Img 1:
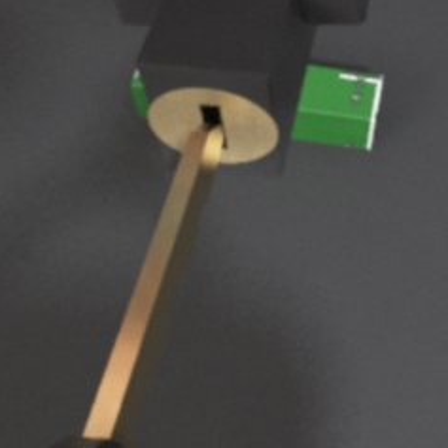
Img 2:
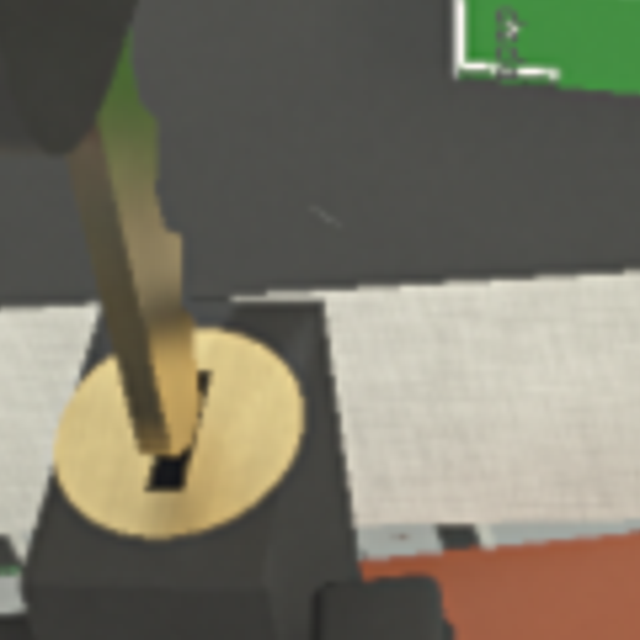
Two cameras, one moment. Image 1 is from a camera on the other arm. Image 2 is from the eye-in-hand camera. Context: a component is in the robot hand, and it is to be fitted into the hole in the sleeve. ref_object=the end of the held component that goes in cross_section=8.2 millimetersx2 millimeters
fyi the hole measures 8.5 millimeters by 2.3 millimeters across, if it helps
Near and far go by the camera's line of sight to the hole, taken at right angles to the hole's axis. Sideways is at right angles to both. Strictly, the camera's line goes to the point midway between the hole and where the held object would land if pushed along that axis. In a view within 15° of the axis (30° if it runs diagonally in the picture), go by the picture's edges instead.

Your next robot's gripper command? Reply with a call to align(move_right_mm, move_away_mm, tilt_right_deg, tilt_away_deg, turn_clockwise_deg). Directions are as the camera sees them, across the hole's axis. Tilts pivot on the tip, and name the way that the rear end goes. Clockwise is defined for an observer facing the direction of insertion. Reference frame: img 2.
align(0.0, 0.0, 0, 0, 0)
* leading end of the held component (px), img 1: (213, 130)
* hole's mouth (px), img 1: (214, 127)
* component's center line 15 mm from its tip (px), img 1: (171, 256)
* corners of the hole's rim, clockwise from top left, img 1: (198, 103), (219, 105), (228, 149), (208, 147)
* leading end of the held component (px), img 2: (178, 425)
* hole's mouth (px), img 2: (179, 429)
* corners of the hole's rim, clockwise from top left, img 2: (175, 368), (213, 369), (183, 492), (144, 491)
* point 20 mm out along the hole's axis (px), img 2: (130, 205)
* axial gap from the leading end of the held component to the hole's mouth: 0.4 mm
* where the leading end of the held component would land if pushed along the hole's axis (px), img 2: (179, 429)
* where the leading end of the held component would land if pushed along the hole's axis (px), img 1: (214, 127)
